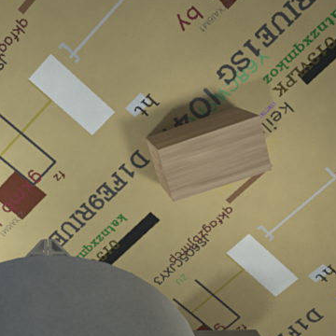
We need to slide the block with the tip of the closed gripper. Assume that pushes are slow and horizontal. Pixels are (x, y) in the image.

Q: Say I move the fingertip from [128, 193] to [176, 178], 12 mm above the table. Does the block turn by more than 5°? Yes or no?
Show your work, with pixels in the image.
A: In the image, it goes mostly right.
The center of mass is at [205, 153].
The push's line passes below the center of mass.
Pushing right, below the center of mass, turns it counterclockwise.
Answer: Yes
